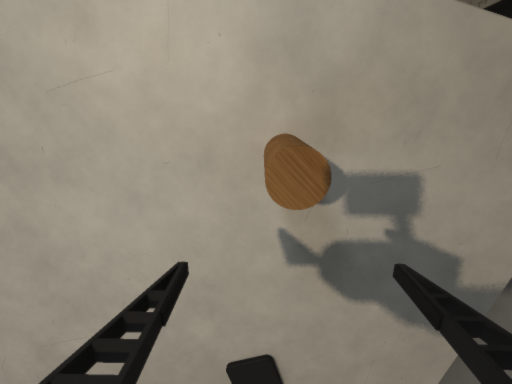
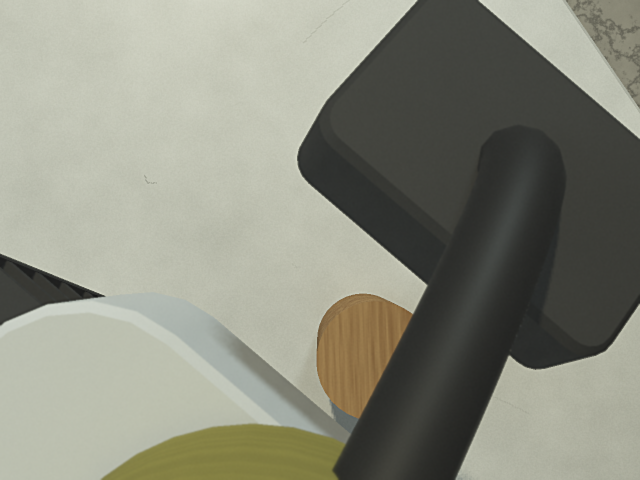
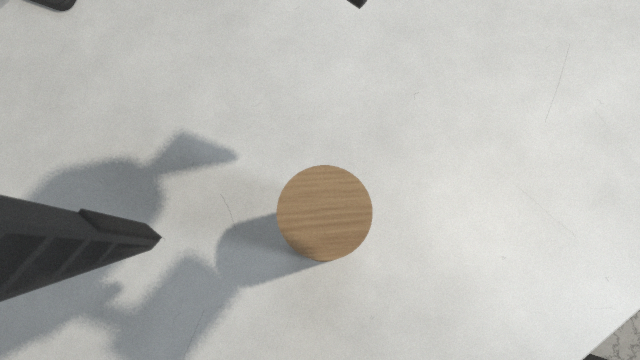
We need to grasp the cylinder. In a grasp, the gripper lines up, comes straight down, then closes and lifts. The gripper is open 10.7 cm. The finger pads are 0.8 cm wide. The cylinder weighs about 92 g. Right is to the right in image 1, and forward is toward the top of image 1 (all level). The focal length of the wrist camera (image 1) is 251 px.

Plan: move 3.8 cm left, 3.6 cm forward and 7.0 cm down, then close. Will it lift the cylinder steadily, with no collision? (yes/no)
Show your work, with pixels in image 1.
Open fingertips: [160, 171] and [302, 171]
Their height above the table: 7.9 cm
Way in: a finger hits the cylinder at [310, 173].
Answer: no

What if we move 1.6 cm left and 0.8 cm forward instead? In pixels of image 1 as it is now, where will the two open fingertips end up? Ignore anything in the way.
[156, 254] and [363, 256]

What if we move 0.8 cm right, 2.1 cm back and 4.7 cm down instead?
[219, 255] and [367, 256]

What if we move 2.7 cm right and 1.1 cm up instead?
[236, 282] and [461, 284]
